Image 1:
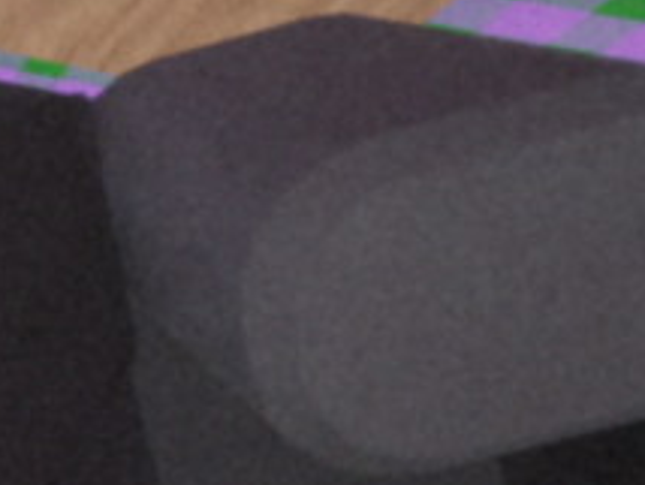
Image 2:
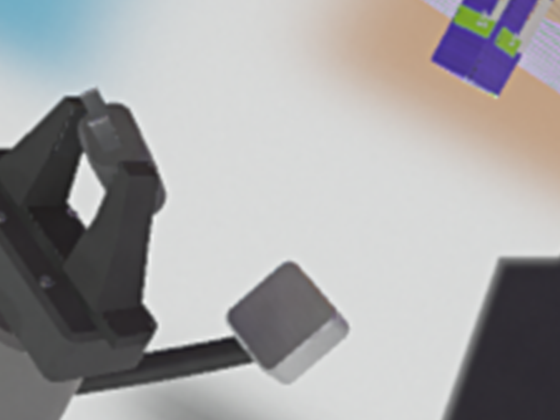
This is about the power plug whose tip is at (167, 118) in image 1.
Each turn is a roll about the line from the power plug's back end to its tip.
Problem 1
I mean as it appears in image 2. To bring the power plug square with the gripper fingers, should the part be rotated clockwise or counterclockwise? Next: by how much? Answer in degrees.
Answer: Counterclockwise, 16°
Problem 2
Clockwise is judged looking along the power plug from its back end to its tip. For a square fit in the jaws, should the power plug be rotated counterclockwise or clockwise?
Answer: Clockwise
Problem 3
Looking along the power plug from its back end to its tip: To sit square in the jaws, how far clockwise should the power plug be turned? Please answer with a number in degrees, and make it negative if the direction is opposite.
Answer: 16
